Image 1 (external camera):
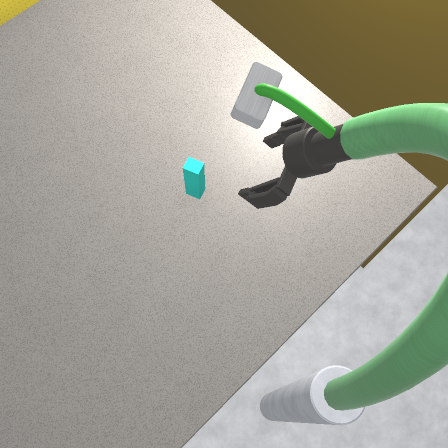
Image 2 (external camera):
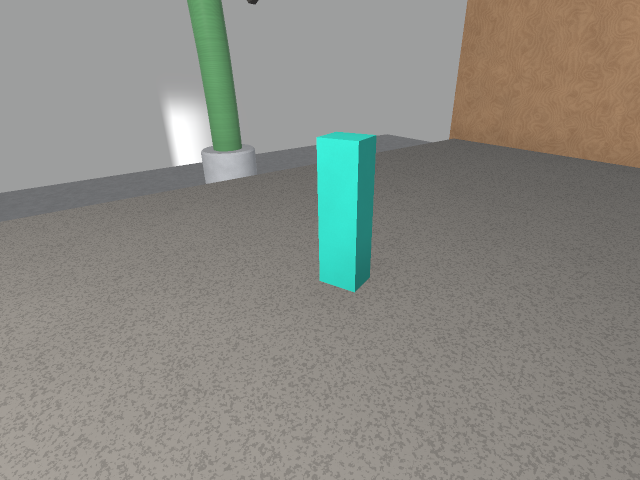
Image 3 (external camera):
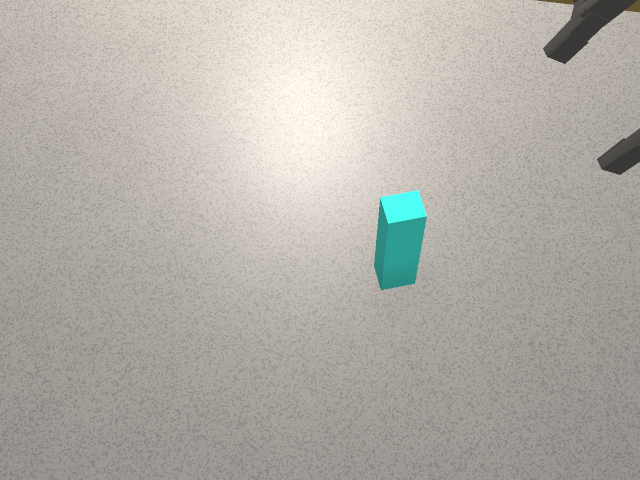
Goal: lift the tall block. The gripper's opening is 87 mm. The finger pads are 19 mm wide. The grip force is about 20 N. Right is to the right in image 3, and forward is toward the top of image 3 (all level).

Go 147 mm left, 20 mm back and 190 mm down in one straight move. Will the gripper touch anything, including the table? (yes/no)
yes
